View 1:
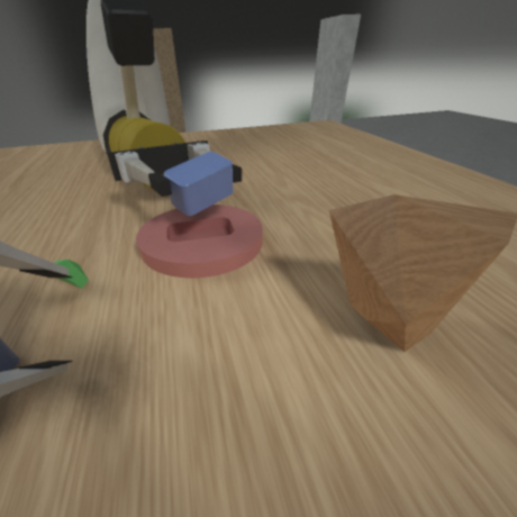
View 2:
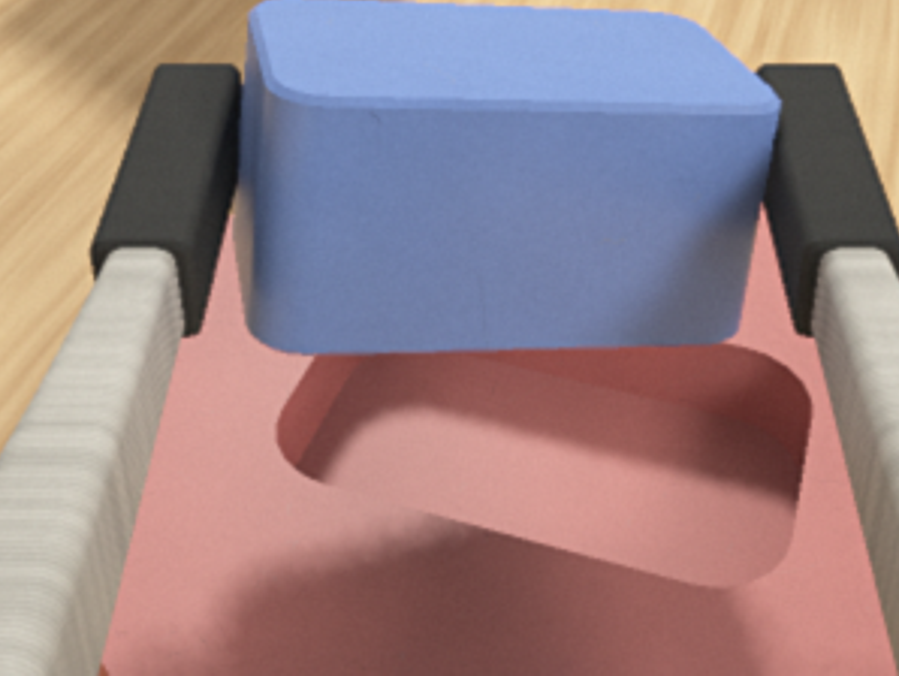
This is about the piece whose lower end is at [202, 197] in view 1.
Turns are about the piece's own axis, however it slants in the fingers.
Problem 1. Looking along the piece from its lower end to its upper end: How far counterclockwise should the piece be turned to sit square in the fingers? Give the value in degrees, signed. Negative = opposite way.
14
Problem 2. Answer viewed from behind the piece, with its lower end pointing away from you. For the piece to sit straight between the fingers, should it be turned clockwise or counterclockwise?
clockwise
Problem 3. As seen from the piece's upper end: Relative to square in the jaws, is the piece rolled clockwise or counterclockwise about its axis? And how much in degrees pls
counterclockwise, 14°
